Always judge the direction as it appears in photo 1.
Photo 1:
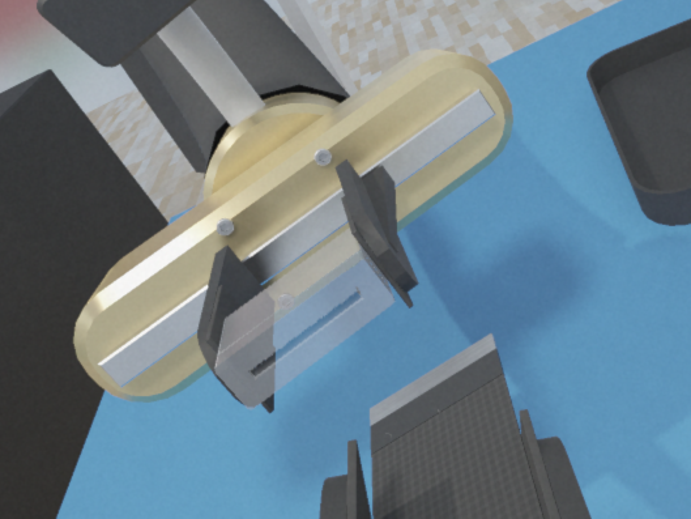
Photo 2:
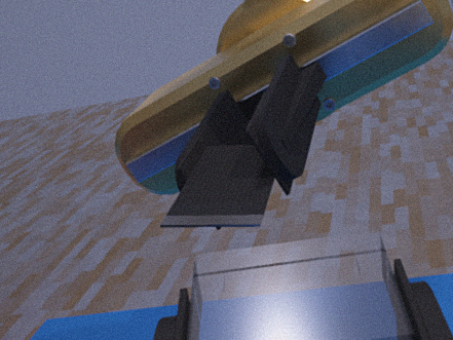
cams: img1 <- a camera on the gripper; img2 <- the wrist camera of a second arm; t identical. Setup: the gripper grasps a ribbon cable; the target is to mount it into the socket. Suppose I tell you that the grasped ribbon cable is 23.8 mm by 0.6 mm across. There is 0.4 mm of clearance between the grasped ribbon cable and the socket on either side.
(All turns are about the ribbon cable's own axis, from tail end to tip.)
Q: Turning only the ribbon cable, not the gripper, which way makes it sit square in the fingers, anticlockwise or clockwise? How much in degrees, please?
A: 26.8 deg clockwise
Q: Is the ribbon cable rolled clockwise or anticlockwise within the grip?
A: Anticlockwise
